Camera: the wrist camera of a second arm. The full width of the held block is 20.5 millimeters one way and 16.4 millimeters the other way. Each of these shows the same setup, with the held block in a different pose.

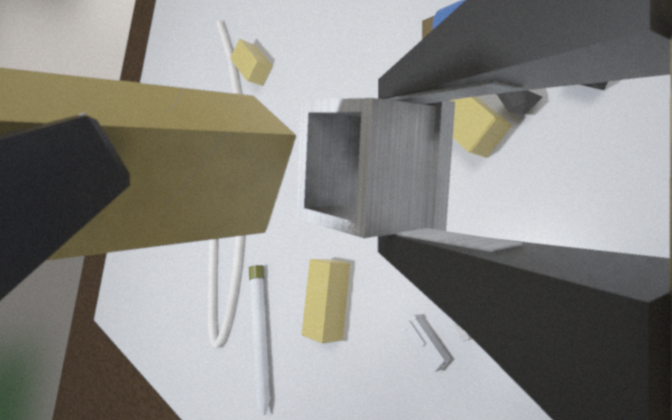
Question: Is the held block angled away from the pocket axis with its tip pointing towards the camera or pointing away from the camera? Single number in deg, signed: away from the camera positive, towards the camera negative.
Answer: -0.4

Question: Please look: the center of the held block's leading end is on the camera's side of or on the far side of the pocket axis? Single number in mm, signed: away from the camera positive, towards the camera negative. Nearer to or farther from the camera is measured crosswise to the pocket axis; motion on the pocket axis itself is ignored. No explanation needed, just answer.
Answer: 2.3

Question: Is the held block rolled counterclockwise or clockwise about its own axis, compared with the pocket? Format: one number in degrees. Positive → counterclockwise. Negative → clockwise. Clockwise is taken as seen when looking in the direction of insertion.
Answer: -24.9

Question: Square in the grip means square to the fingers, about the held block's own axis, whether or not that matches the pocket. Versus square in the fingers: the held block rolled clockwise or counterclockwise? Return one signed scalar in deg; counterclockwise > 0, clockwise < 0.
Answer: -24.9
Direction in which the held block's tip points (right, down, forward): [0.72, -0.01, 0.69]
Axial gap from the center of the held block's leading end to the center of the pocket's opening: 14.4 mm

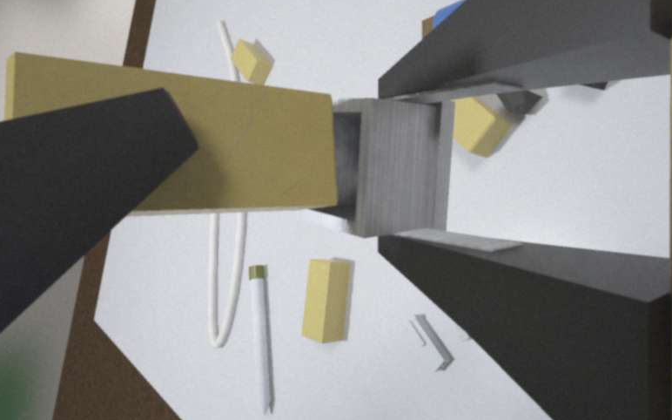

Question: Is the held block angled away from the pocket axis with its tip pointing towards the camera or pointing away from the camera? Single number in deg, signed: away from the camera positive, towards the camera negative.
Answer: -9.0

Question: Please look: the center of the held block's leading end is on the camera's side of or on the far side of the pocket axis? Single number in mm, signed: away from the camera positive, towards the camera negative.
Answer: -1.9

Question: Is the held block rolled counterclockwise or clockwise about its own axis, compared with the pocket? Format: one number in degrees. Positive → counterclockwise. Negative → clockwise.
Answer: 13.0

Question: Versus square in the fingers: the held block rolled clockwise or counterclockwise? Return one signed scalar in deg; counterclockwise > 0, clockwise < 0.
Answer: 3.5
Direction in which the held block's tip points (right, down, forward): [0.81, 0.02, 0.58]
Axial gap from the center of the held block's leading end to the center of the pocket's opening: 5.1 mm

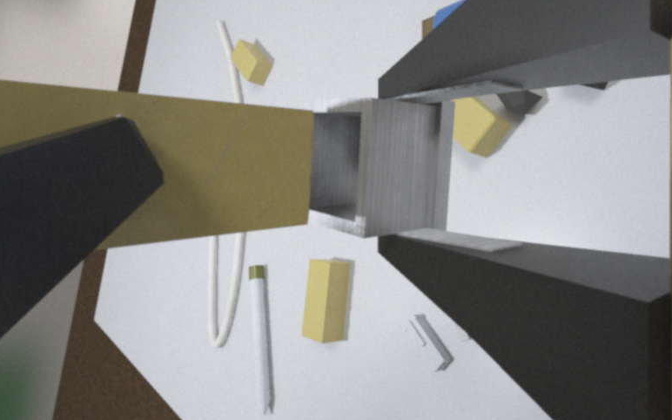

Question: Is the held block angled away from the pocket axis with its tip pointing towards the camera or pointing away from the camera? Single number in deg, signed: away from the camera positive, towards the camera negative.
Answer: 0.0

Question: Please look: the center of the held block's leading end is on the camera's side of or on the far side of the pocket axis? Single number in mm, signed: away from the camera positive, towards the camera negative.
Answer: 0.0

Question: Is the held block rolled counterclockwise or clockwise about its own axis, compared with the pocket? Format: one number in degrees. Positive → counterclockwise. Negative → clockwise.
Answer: 0.0

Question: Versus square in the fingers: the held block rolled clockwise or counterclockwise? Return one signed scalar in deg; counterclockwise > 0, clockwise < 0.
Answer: 0.0
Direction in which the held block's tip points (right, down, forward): [0.71, -0.01, 0.70]
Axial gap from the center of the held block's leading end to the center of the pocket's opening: 10.3 mm

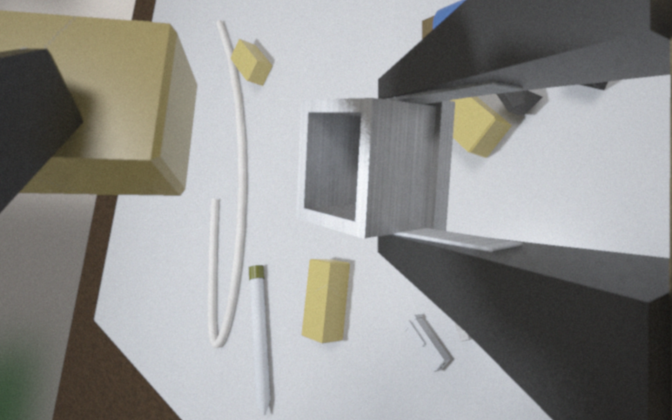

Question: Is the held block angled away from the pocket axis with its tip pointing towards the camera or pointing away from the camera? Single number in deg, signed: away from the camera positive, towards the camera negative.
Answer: -34.9

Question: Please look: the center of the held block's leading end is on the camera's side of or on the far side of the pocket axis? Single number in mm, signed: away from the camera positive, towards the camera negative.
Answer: -4.6

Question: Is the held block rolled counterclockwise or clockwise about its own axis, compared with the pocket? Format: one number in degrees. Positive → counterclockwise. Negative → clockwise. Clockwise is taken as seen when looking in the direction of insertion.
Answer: 24.5
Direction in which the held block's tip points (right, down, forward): [0.99, 0.03, 0.17]
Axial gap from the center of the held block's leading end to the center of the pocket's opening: 32.5 mm

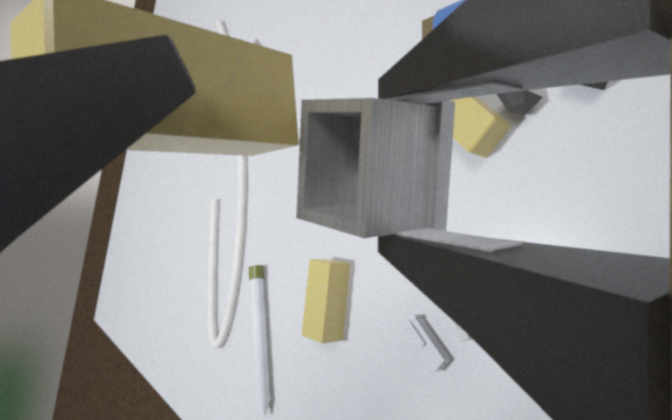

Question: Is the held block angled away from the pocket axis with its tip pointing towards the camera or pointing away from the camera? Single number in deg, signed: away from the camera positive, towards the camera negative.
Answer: 8.6

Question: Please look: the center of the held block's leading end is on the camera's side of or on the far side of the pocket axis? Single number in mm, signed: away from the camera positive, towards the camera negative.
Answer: 18.8

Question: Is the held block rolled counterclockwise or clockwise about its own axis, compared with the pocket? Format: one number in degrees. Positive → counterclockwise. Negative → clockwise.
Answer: 12.7

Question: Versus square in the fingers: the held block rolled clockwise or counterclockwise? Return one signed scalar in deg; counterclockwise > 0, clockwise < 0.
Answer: 12.8
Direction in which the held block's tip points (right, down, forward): [0.60, 0.02, 0.80]
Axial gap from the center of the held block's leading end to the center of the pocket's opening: 2.3 mm

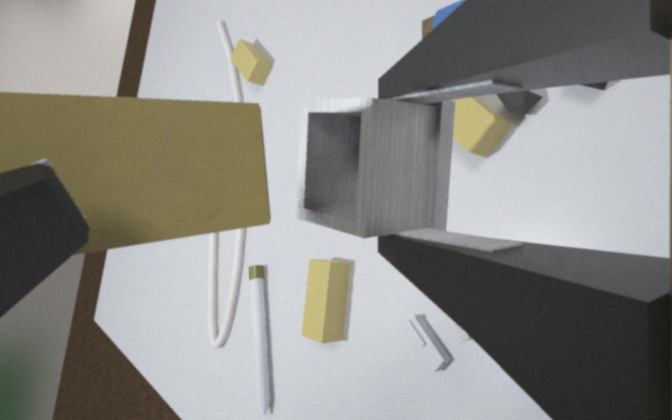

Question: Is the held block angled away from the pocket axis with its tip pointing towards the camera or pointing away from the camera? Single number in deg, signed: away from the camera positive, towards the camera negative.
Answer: -2.2

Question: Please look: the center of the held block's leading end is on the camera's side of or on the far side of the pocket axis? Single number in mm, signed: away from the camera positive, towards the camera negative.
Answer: 1.7

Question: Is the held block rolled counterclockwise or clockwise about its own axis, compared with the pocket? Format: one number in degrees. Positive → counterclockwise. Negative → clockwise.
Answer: 9.9
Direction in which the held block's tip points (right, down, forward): [0.74, -0.06, 0.67]
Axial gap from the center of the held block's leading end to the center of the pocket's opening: 18.2 mm

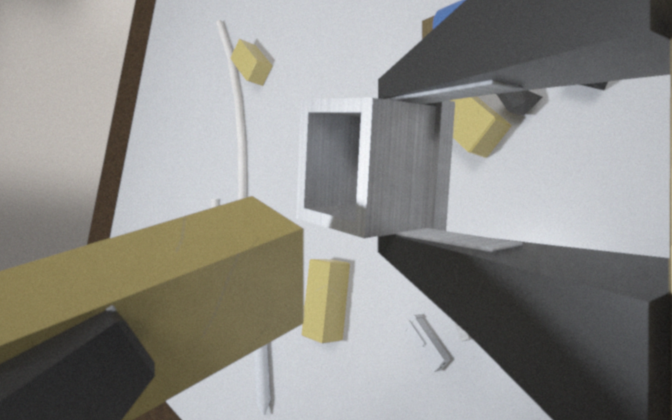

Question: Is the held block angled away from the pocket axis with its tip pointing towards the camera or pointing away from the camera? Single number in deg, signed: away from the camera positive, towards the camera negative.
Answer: -2.5

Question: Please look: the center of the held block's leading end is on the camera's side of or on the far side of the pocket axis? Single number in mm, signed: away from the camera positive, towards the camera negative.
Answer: 3.0

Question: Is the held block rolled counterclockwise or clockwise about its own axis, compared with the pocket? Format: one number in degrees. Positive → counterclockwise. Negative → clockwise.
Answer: -12.6

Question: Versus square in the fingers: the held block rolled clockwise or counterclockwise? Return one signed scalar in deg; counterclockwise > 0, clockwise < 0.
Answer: -12.6
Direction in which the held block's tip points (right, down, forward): [0.71, -0.23, 0.67]
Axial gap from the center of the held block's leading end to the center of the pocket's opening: 11.6 mm
